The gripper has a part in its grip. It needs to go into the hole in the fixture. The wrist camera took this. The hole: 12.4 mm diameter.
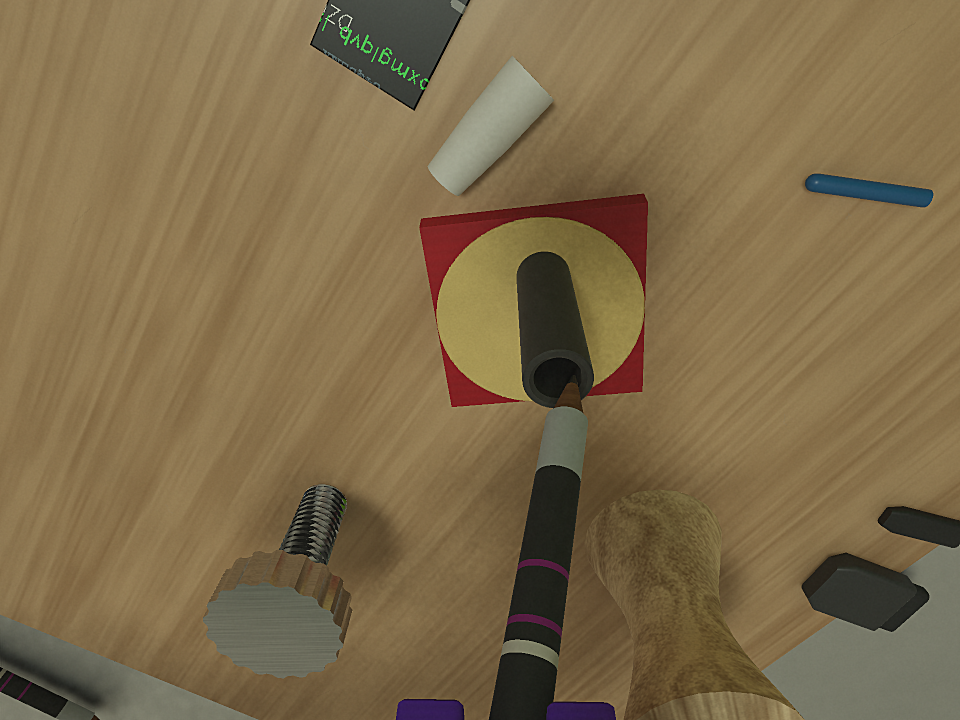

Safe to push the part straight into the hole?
No. Tilt the part's tail end 13 degrees right and 10 degrees towards the camera, pivoting on its leading end. Shift the part 0.0040 m left and 0.0031 m away from the camera. Then slide it straight in.
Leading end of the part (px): (573, 376)
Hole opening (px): (558, 380)
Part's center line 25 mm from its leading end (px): (561, 456)
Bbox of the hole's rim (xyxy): [533, 360, 582, 400]
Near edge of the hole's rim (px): (554, 360)
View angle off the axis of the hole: 35 degrees
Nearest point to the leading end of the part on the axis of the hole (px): (559, 389)
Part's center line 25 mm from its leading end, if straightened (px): (585, 442)
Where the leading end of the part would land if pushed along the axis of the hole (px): (572, 367)
